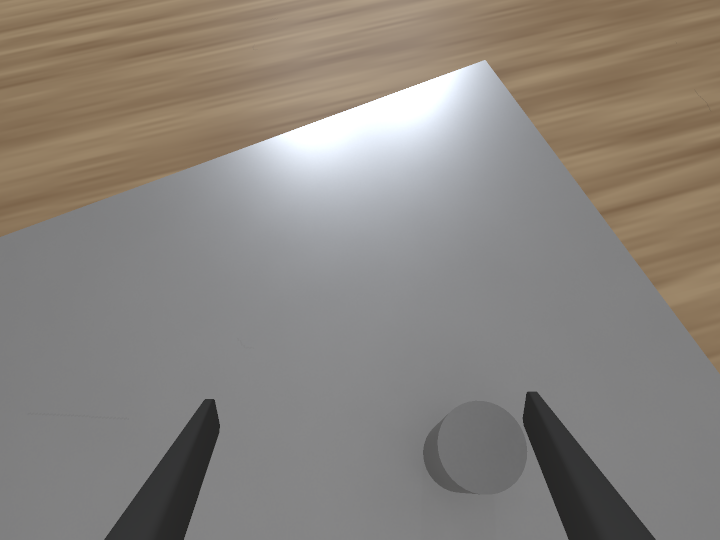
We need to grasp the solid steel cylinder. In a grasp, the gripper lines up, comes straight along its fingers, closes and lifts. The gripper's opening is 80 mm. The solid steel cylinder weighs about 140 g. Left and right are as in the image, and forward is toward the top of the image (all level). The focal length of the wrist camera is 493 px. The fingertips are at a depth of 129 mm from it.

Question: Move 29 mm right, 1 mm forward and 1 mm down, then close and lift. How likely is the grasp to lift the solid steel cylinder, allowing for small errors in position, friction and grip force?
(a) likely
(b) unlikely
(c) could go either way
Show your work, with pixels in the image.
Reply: Open fingertips: [329, 410] and [635, 403]
Their height above the table: 47 mm
Way in: clear.
Between the pads: nothing. They close 2 mm to the side of it.
Answer: b
